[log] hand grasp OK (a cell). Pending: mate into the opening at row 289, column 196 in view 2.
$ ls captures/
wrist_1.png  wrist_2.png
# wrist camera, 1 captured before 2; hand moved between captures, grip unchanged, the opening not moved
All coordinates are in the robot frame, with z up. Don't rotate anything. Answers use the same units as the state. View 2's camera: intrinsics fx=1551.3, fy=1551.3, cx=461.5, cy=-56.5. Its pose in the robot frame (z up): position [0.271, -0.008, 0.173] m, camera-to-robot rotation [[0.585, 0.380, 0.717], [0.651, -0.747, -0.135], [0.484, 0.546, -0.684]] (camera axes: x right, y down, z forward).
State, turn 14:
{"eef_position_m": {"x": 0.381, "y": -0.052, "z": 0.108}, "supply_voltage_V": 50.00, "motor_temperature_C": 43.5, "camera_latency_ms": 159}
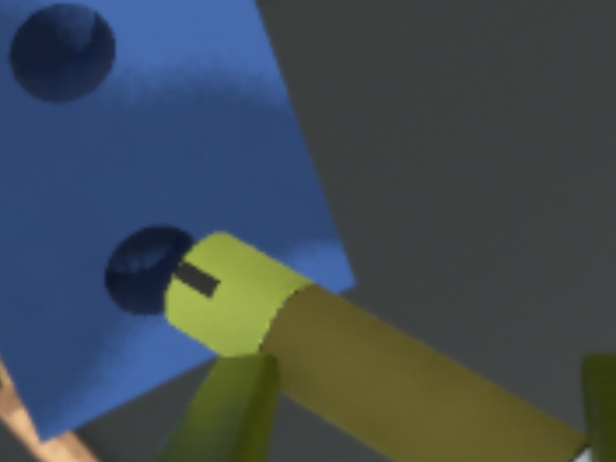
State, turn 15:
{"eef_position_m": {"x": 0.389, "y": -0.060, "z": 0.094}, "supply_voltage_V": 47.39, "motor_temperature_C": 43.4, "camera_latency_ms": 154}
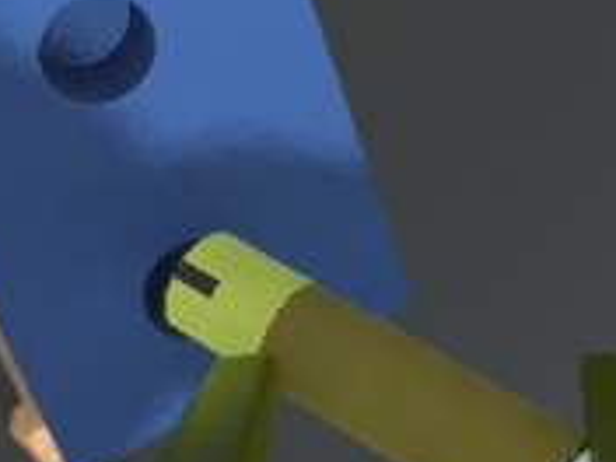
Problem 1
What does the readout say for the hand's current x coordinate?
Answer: 0.389

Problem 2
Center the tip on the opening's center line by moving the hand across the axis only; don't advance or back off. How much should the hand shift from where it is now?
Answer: {"x": 0.003, "y": -0.002, "z": 0.001}
